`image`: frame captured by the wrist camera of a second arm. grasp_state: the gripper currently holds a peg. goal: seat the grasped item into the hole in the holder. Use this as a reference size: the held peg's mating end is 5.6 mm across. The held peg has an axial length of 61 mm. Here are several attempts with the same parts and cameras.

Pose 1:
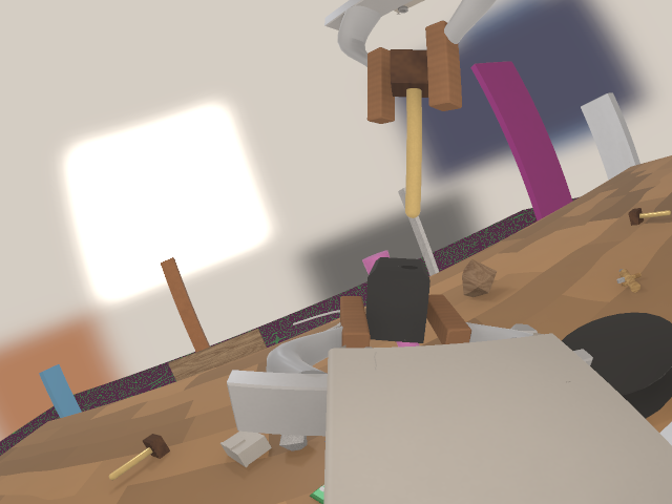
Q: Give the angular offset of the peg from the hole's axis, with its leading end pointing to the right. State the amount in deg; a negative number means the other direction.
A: 0

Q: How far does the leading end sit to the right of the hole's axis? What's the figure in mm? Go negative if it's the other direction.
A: 0.0

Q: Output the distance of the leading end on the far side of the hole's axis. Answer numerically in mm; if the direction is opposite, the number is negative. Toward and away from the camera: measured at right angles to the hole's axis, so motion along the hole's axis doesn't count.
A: 0.0

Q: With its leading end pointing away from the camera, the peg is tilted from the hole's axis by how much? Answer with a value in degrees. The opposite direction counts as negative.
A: 0

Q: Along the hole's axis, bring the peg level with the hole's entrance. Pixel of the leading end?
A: [409, 267]

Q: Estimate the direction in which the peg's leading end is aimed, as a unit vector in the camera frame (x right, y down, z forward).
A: [-0.02, 0.99, 0.16]

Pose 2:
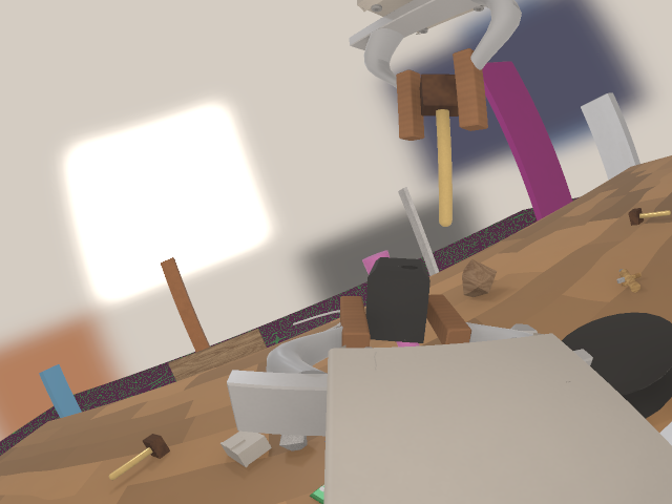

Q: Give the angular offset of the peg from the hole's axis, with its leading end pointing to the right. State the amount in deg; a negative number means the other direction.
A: 2

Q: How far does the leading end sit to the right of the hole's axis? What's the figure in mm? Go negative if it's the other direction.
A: 12.9

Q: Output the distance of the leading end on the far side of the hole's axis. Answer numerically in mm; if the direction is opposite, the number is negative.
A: 15.0

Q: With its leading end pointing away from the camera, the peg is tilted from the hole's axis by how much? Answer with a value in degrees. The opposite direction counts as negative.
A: 0

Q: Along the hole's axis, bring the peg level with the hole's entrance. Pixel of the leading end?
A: [442, 262]

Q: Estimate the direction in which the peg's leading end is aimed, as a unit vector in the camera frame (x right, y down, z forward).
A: [0.02, 0.99, 0.15]

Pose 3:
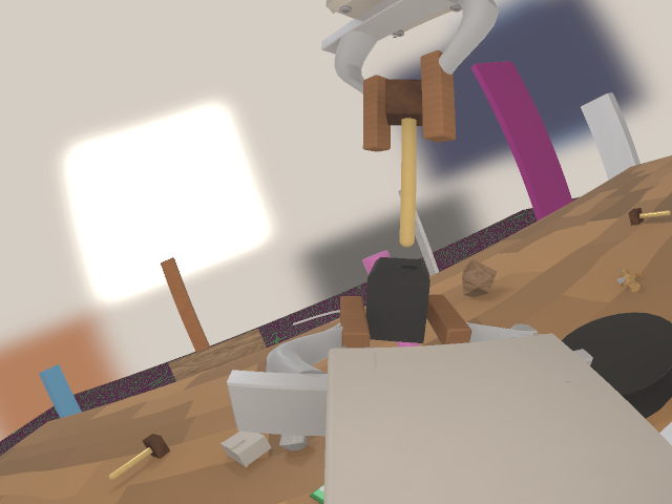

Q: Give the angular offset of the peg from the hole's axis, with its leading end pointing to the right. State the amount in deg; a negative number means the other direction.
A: 1

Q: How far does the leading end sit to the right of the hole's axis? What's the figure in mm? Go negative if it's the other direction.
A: -1.6

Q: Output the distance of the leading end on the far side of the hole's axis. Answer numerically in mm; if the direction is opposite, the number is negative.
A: 1.8

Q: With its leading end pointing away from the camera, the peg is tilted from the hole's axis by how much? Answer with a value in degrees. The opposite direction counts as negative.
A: -2

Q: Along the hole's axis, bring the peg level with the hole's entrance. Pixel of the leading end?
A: [405, 266]

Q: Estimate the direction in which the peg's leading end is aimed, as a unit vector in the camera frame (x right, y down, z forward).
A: [-0.02, 0.99, 0.13]

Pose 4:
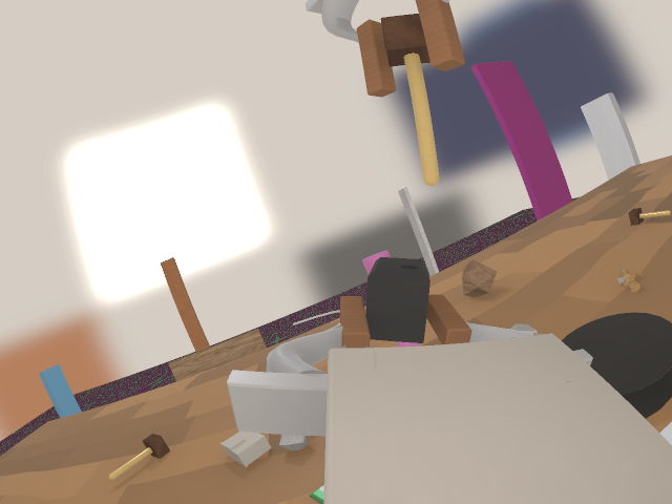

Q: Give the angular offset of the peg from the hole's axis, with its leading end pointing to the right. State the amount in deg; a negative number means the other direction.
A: 8

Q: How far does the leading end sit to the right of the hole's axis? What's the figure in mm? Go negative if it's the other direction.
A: 6.6

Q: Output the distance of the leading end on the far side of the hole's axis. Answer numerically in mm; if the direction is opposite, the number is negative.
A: -5.2

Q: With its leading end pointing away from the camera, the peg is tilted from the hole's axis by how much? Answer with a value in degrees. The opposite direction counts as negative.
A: 2

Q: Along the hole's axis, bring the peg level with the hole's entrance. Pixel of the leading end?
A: [427, 271]

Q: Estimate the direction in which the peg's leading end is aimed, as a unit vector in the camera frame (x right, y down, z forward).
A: [0.13, 0.98, 0.16]

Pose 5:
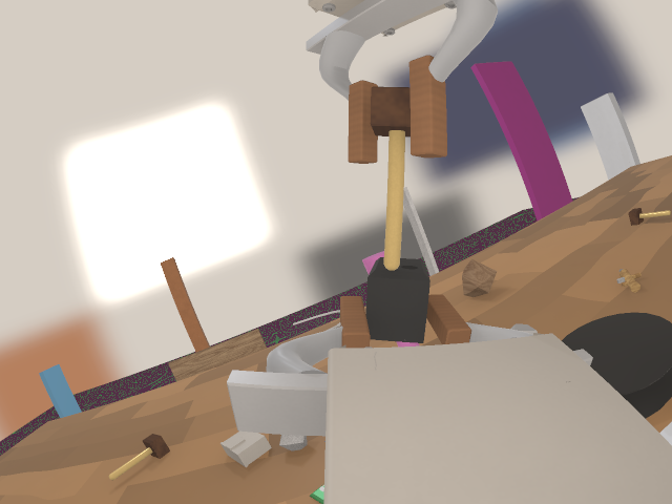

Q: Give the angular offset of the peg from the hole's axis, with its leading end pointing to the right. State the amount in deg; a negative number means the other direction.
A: -1

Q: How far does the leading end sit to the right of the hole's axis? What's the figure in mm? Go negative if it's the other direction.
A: -6.5

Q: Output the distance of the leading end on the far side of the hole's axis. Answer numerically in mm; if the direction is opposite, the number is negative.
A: -7.8

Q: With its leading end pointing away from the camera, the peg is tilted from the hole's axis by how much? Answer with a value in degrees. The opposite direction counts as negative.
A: -1

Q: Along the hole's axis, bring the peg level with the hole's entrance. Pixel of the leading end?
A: [391, 270]

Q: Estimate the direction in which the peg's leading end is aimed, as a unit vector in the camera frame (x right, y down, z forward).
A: [-0.03, 0.99, 0.16]

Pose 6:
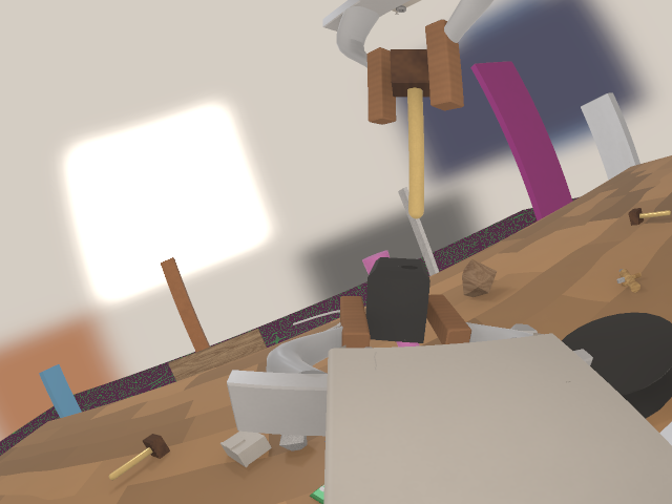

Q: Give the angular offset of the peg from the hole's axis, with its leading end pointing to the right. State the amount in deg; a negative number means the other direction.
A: 1

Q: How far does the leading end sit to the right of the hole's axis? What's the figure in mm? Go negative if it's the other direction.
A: 1.3

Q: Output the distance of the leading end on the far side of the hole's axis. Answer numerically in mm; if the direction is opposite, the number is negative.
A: -0.7

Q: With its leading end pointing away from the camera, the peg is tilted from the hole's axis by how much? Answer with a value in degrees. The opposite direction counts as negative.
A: 0

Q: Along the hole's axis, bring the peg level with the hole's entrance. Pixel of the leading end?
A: [413, 267]

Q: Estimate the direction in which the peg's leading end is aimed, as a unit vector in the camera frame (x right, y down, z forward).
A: [0.00, 0.99, 0.16]

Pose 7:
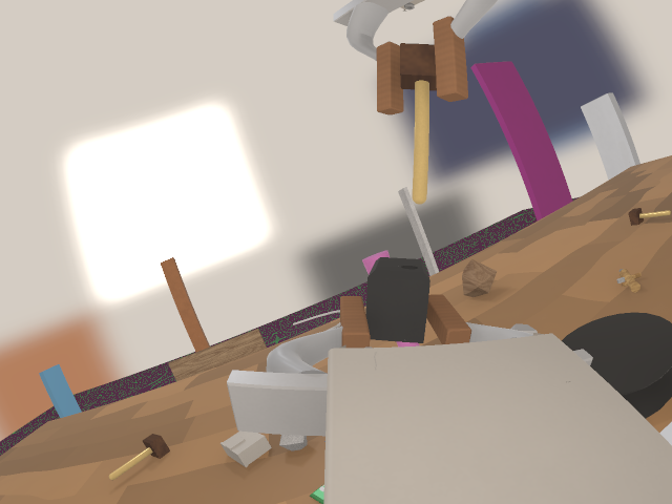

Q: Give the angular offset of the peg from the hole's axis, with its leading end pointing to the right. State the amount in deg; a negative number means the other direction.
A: -1

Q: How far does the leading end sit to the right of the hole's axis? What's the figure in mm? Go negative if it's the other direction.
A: 2.3

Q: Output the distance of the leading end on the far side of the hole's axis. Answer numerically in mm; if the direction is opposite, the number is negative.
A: 4.1

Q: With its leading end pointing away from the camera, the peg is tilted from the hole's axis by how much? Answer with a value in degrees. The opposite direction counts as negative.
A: -1

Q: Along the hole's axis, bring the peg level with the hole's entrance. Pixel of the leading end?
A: [415, 265]

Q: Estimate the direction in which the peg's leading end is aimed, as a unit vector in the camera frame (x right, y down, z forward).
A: [-0.05, 0.99, 0.15]

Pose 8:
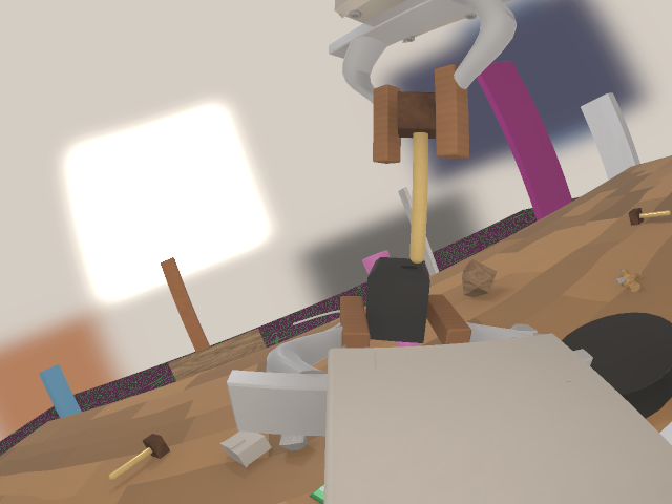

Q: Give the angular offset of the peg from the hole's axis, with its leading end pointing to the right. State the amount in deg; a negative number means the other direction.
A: 0

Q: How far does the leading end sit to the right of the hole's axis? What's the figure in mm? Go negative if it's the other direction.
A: 2.5

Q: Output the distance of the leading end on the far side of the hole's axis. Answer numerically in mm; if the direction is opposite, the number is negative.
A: 0.8

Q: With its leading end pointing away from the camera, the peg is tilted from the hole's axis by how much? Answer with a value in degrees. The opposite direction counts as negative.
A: 0

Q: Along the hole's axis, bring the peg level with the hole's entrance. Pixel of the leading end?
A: [416, 267]

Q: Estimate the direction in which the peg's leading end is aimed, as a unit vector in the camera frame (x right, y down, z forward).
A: [-0.02, 0.99, 0.16]
